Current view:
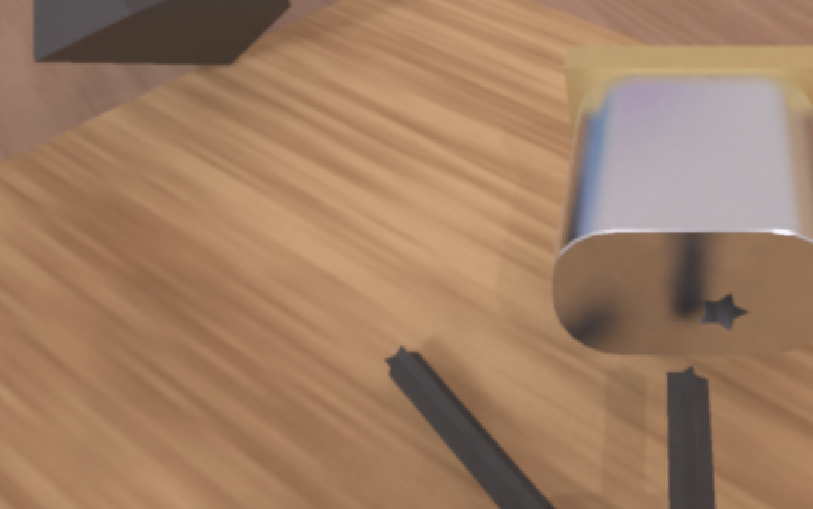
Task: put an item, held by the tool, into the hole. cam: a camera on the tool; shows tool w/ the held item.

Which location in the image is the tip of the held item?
(685, 378)
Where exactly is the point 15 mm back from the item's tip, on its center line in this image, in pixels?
(687, 443)
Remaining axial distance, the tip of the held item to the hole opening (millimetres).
8.8 mm
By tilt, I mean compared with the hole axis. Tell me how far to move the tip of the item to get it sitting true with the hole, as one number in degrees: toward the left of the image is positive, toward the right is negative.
-2°
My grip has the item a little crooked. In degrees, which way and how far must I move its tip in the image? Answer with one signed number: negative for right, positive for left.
-2°
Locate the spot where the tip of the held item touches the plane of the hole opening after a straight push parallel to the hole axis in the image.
(686, 344)
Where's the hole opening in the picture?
(721, 312)
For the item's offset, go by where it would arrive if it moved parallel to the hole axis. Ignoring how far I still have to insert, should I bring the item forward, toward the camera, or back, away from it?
I should bring it forward.
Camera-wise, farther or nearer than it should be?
Farther
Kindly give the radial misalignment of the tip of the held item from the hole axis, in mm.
10.8
